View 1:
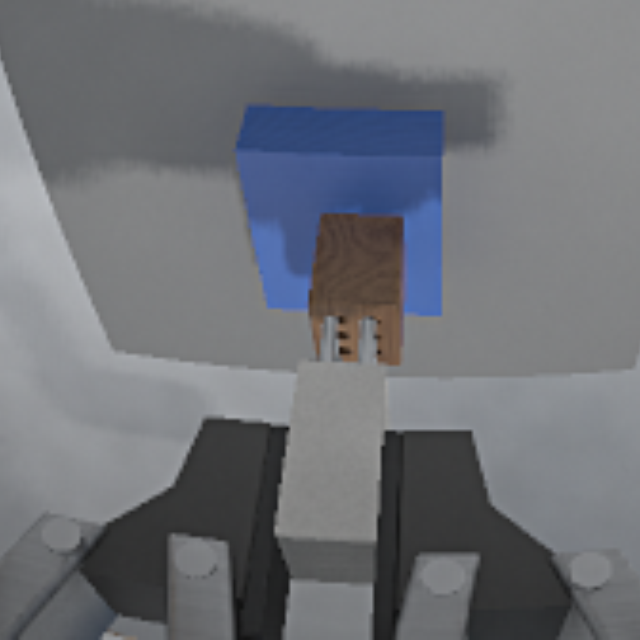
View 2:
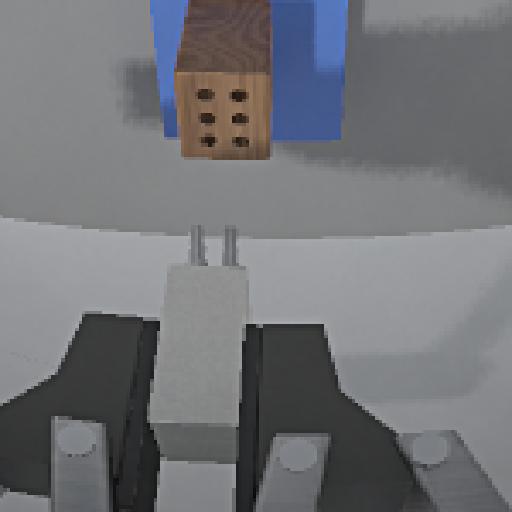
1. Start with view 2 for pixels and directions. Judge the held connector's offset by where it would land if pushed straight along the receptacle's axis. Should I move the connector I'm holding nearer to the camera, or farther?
I should move it nearer.

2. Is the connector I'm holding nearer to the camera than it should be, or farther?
It's farther than it should be.

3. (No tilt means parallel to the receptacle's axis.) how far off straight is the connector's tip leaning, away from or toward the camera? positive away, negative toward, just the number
-3°

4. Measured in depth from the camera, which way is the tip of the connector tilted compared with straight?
Toward the camera

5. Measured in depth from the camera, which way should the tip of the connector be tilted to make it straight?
Away from the camera
